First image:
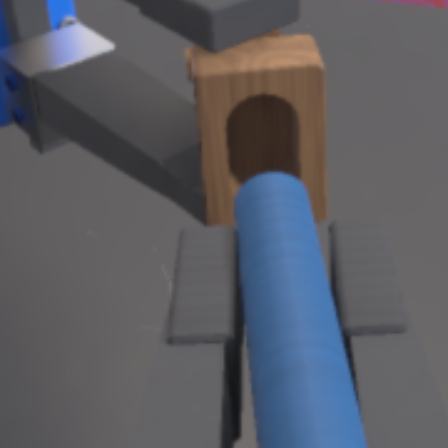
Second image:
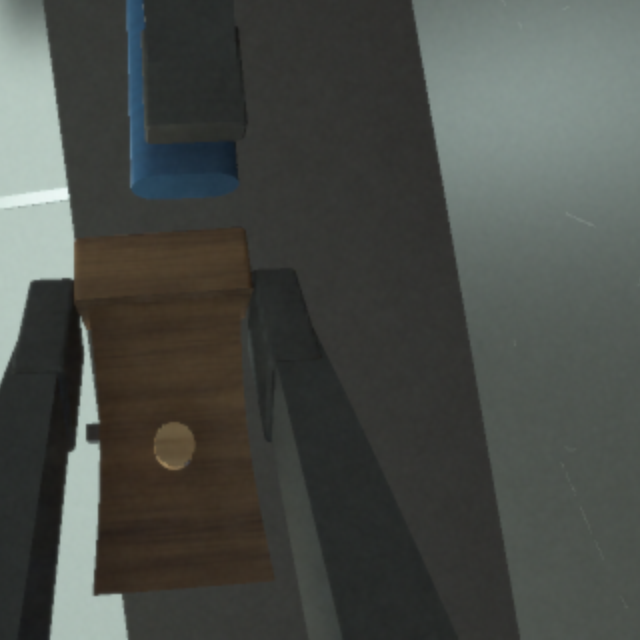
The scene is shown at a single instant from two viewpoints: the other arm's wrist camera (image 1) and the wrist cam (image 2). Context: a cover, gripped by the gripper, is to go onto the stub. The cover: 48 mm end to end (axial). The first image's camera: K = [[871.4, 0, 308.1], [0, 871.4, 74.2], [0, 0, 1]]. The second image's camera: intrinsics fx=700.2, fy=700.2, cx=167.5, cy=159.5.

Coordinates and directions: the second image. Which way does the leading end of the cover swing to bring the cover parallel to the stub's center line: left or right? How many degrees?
1° right
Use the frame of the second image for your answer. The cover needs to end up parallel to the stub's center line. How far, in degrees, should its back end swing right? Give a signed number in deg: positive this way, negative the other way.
-1
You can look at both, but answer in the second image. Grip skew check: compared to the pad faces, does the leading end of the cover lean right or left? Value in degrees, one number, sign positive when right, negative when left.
-1
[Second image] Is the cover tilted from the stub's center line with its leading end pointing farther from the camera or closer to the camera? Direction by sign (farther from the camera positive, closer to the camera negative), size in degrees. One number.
1
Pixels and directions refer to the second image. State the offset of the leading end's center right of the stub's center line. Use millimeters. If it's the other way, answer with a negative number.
-5
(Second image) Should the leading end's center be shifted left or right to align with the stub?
right
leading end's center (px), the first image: (264, 153)
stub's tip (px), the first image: (272, 230)
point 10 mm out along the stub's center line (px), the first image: (265, 187)
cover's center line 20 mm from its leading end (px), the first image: (250, 89)
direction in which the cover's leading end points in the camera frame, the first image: [0.15, 0.45, -0.88]
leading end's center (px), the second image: (160, 252)
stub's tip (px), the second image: (185, 186)
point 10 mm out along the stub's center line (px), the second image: (188, 240)
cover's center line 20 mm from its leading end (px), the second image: (169, 374)
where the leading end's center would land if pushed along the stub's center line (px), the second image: (158, 188)
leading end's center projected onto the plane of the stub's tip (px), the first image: (272, 201)
